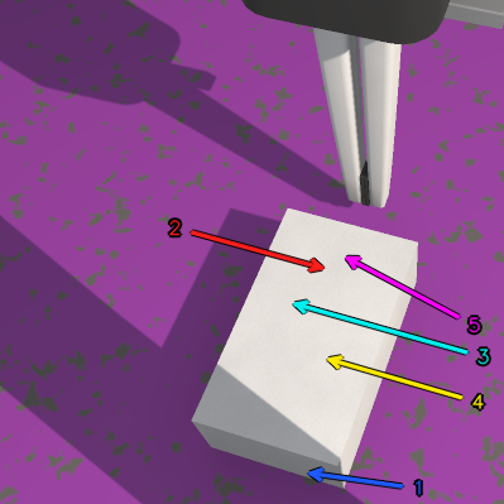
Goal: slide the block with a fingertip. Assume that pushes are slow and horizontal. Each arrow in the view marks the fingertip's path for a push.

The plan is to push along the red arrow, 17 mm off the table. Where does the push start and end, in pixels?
From (192, 232) to (321, 267)

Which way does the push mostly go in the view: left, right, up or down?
right

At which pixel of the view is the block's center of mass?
(314, 344)

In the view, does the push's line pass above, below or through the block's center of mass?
Above it

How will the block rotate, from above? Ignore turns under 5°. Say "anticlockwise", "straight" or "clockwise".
clockwise
